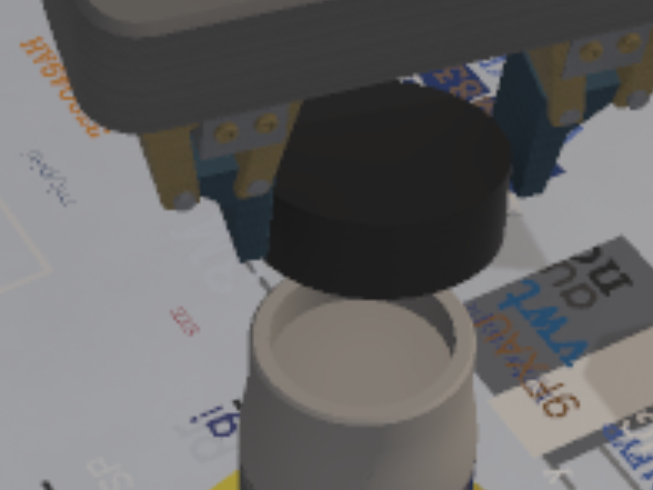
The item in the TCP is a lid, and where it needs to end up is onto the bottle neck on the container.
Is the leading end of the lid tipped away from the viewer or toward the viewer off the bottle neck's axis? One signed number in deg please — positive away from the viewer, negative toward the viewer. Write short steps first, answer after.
Leading end at [374, 224]
10 mm back along its center line: [376, 184]
If it were straight, that would be at [376, 190]
The difference has a component of 6.0 px away from the viewer
At about 3.29 px/mm, that's 6.0 / 3.29 = 1.8 mm
Its upper end leans asin(1.8 / 10) = 10° that way, so its leading end points toward the viewer
Answer: -10
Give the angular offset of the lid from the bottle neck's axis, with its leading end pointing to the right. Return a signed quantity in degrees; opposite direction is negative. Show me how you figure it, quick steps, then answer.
Leading end at [374, 224]
10 mm back along its center line: [376, 184]
If it were straight, that would be at [376, 190]
The difference has a component of 0.1 px to the right
At about 4.69 px/mm, that's 0.1 / 4.69 = 0.0 mm
Its upper end leans asin(0.0 / 10) = 0° that way
Answer: 0
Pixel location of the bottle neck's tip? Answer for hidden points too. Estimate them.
[362, 336]
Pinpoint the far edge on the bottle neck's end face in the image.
[366, 257]
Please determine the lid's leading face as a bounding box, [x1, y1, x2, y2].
[245, 153, 504, 300]
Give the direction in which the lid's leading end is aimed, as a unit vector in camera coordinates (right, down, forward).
[-0.01, 0.72, 0.69]
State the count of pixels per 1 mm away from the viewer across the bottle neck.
3.3
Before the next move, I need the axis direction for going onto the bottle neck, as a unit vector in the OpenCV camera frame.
[0.00, 0.59, 0.81]
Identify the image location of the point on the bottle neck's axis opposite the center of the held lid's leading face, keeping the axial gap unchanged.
[367, 230]
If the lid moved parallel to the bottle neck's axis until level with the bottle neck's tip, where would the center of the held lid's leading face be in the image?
[369, 330]
